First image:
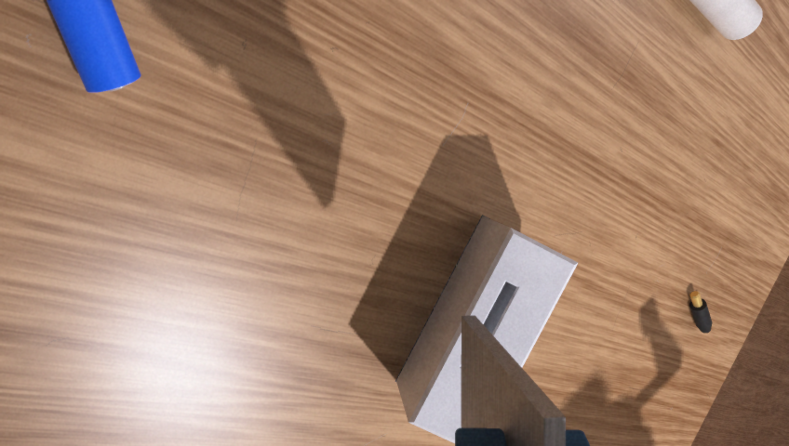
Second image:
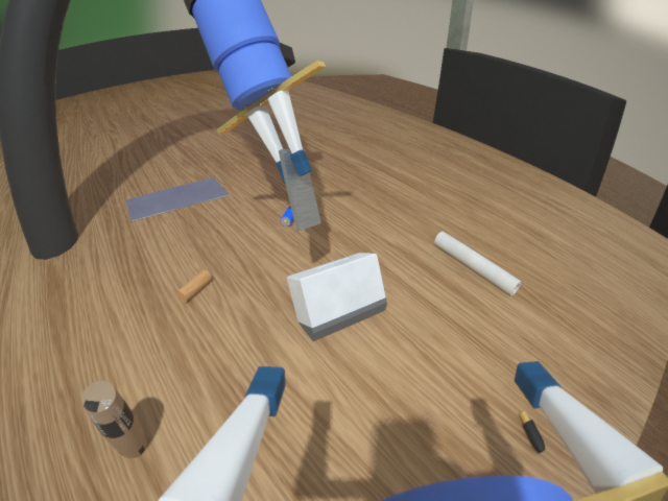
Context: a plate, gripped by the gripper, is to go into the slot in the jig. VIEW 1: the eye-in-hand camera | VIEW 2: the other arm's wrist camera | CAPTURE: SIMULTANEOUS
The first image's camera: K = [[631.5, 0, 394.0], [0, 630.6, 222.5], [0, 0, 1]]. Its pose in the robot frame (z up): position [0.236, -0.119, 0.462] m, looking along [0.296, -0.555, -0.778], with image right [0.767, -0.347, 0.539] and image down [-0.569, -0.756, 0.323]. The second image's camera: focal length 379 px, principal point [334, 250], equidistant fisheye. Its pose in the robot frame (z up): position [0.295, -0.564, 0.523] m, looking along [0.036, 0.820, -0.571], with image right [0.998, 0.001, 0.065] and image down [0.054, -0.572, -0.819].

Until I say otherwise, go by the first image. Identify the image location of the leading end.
[467, 371]

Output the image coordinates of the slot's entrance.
[489, 327]

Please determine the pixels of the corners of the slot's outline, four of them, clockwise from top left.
[506, 281], [517, 287], [472, 372], [461, 366]

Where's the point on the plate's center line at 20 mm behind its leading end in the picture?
[483, 396]

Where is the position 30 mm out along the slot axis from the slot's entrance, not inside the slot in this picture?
[513, 353]

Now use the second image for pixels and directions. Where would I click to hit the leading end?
[309, 227]

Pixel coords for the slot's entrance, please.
[334, 262]

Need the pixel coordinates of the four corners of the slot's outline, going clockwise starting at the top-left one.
[316, 268], [348, 257], [350, 257], [318, 268]

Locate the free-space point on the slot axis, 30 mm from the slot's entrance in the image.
[326, 231]

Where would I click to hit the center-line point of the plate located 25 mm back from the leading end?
[303, 200]

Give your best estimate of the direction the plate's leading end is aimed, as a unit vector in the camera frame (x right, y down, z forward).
[0.22, 0.96, 0.15]

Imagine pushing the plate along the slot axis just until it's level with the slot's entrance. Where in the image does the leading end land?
[318, 265]

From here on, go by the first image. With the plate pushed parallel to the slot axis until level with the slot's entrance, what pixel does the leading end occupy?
[445, 336]

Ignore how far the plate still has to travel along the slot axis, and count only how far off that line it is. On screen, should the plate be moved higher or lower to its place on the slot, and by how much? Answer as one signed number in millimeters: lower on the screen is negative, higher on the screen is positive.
+2.9 mm

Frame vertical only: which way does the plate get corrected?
Toward the top

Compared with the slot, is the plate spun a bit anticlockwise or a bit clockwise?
anticlockwise

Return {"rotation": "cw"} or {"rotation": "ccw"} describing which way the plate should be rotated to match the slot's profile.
{"rotation": "cw"}
